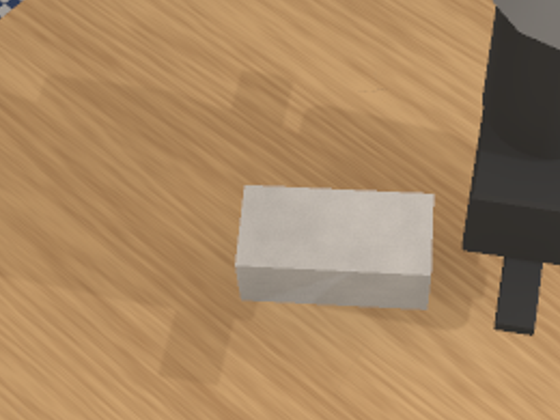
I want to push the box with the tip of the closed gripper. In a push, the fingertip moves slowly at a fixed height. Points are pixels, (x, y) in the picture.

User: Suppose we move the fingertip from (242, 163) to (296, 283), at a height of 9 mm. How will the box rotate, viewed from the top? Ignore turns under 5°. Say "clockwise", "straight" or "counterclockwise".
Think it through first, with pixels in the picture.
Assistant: In the picture, it goes mostly down.
The center of mass is at (336, 247). Projected to the push's height, it's at (336, 254).
The push's line passes left of the center of mass.
Pushing down, left of the center of mass, turns it counterclockwise.
Answer: counterclockwise
